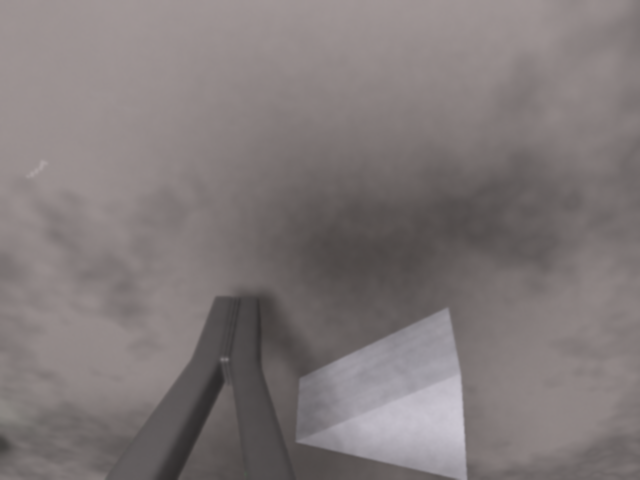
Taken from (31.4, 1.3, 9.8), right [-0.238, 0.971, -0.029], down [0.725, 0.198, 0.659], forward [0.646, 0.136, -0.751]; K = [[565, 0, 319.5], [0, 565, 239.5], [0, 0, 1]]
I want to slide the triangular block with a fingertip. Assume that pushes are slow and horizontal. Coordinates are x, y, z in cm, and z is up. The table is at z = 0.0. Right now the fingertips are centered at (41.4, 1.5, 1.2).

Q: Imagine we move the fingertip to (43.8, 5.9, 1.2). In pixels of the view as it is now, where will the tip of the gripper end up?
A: (388, 397)

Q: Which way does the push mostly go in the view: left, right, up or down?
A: right

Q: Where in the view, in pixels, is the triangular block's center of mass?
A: (403, 402)

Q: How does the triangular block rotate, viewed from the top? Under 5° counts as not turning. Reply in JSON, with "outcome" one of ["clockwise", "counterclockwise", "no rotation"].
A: {"outcome": "no rotation"}

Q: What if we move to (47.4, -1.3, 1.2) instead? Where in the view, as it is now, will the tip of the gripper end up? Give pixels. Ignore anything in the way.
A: (113, 425)

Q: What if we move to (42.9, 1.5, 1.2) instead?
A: (229, 348)

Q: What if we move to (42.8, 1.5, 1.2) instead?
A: (229, 347)
